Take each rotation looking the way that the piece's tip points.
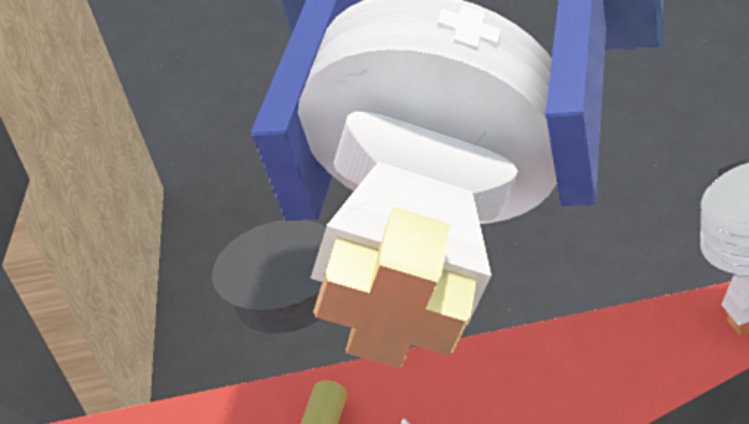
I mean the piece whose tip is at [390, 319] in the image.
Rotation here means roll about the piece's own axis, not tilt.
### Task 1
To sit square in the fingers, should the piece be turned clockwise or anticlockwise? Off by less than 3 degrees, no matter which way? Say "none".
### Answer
Clockwise
